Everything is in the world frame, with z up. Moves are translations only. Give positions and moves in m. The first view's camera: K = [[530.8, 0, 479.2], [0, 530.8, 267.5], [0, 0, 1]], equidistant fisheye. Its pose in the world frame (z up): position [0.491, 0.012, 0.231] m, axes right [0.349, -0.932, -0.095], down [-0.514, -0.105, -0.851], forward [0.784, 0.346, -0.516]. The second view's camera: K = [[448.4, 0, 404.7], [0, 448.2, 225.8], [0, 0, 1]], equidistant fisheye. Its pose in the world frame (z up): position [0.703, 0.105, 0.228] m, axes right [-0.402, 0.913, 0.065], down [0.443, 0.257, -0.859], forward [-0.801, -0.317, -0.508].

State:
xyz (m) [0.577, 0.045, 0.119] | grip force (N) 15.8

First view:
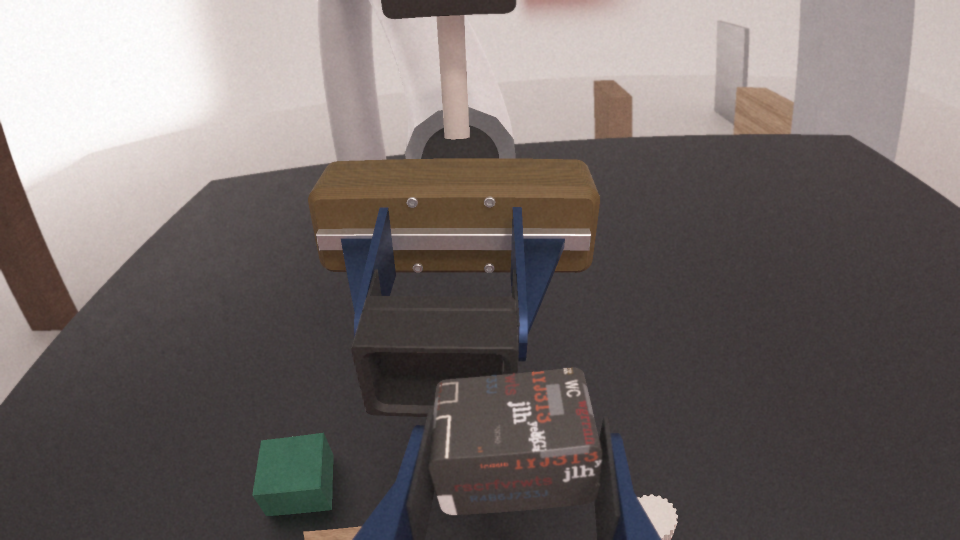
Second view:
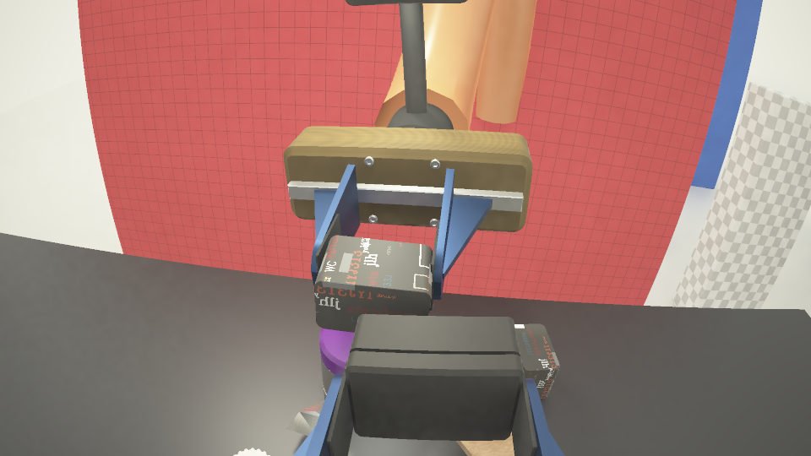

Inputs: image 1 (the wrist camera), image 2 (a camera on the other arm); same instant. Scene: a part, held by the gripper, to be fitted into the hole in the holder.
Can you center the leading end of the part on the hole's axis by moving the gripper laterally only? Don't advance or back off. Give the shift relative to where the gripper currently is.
[-0.008, 0.023, -0.005]
